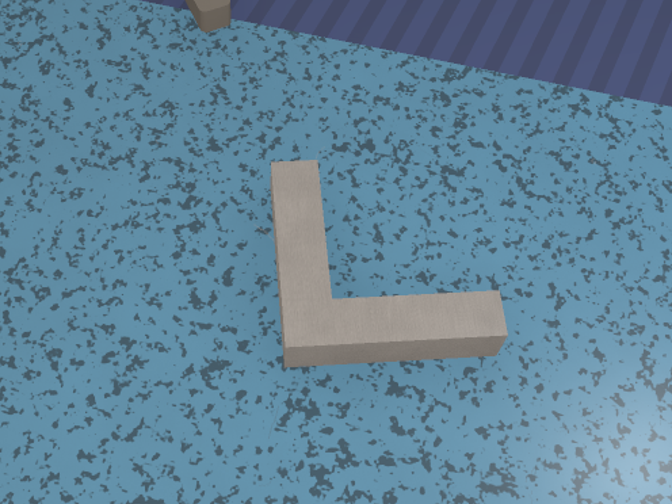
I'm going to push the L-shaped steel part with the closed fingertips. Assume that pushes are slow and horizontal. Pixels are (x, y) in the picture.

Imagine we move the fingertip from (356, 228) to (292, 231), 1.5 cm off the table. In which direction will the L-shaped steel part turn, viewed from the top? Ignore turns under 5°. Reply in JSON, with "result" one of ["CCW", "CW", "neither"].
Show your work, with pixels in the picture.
In the picture, it goes mostly left.
The center of mass is at (350, 289).
The push's line passes above the center of mass.
Pushing left, above the center of mass, turns it counterclockwise.
Answer: {"result": "CCW"}
